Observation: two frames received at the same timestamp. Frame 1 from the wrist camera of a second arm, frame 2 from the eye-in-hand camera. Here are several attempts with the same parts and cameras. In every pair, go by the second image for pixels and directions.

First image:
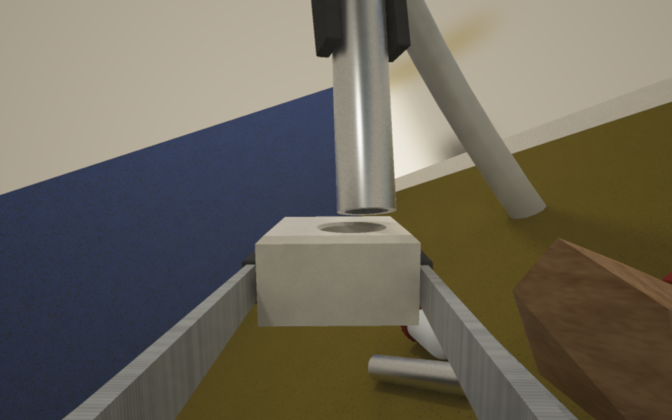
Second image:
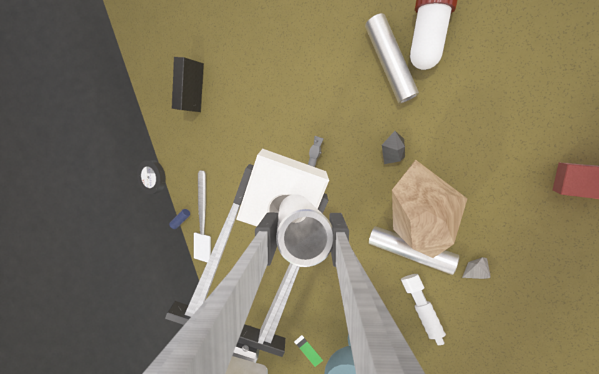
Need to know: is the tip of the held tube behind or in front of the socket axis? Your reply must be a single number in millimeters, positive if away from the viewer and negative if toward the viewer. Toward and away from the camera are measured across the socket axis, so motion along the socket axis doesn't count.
-2.7
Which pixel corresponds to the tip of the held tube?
(295, 210)
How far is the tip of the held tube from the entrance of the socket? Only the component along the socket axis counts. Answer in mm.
4.5 mm

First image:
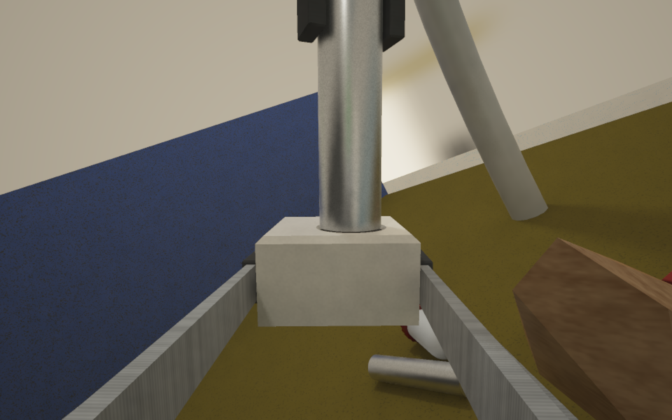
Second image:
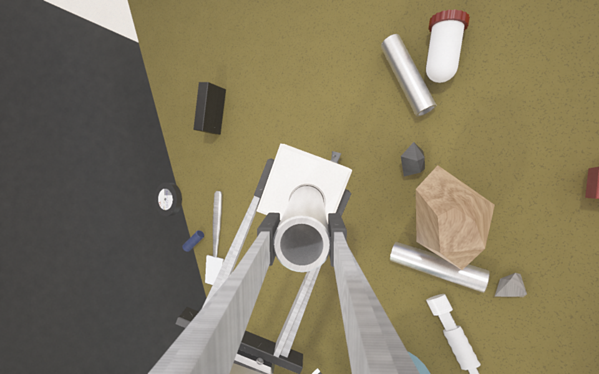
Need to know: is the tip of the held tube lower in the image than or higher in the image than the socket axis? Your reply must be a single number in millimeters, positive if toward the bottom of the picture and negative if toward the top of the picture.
0.0
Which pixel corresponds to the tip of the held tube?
(306, 202)
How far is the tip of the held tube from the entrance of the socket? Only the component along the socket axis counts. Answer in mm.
0.2 mm

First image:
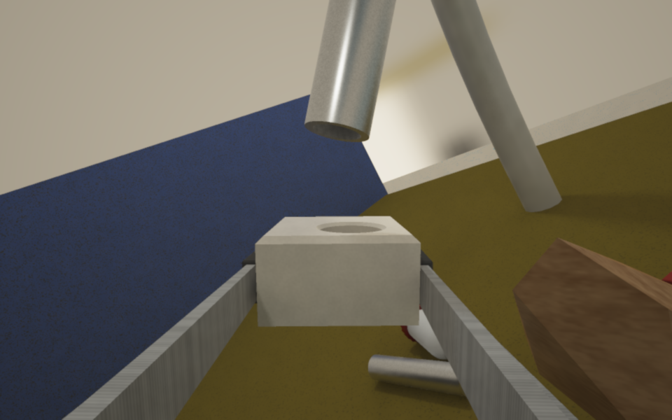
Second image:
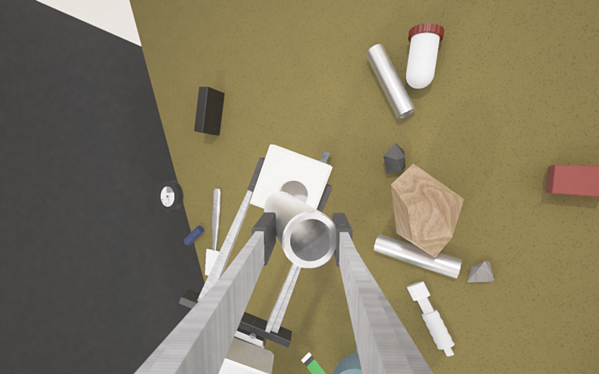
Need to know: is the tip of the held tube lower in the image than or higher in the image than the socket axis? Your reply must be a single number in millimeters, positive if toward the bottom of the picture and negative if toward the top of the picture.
+3.2
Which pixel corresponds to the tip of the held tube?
(280, 207)
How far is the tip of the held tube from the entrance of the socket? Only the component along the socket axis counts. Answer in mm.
29.8 mm

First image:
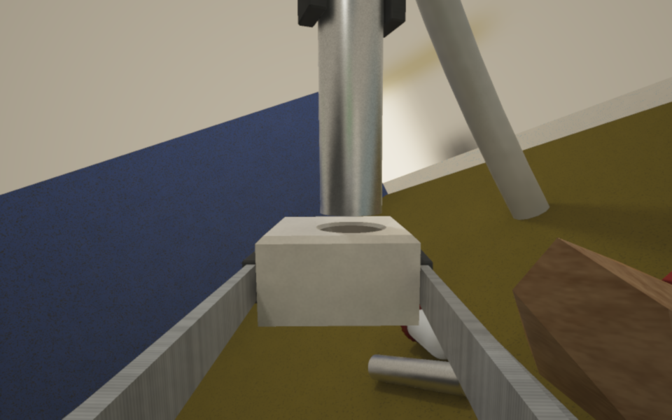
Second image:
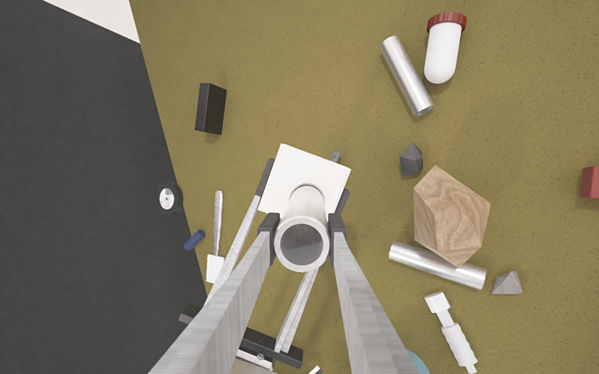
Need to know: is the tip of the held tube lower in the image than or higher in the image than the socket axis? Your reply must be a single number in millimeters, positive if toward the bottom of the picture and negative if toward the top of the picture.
0.0
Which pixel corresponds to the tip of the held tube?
(306, 202)
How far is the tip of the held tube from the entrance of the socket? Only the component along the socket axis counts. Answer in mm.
4.8 mm
